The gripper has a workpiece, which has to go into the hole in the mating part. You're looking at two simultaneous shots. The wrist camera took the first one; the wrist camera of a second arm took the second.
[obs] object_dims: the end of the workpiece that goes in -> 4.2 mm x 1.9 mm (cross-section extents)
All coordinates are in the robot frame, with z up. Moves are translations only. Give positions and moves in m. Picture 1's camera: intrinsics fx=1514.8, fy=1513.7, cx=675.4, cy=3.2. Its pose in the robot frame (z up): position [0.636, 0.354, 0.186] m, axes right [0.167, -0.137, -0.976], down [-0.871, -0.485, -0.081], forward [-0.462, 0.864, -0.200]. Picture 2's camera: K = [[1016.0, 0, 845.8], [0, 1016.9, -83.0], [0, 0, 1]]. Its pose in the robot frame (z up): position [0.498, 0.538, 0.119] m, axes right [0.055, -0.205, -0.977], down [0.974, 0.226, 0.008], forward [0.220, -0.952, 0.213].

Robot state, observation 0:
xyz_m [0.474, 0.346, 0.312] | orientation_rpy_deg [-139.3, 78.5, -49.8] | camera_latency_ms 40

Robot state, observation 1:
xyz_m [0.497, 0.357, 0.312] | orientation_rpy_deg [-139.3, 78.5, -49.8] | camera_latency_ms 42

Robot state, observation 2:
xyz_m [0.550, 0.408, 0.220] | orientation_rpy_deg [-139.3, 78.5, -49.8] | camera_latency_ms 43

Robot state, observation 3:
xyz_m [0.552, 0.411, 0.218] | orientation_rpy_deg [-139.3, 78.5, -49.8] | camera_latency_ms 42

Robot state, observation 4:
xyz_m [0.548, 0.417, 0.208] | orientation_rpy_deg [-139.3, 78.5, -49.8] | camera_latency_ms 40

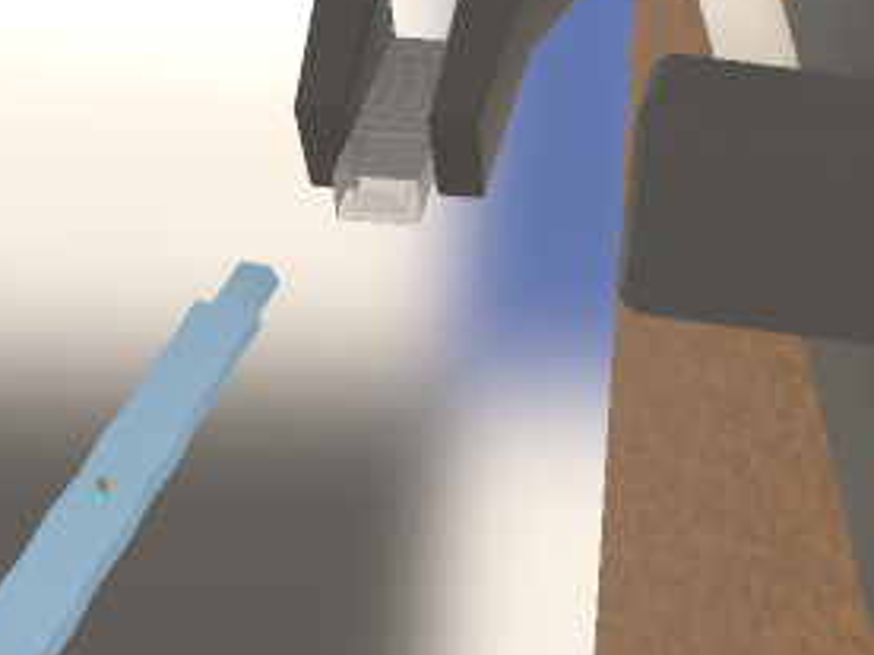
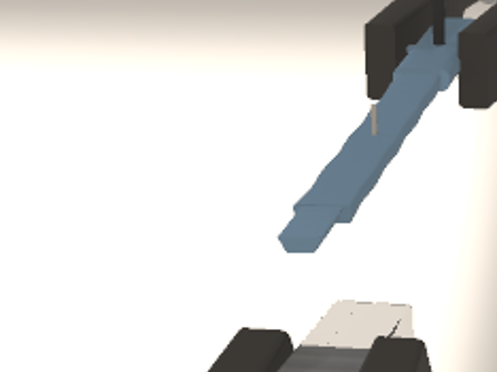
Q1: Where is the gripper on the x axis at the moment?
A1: 0.548

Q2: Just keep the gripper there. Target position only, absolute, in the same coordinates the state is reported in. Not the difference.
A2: [0.548, 0.417, 0.208]
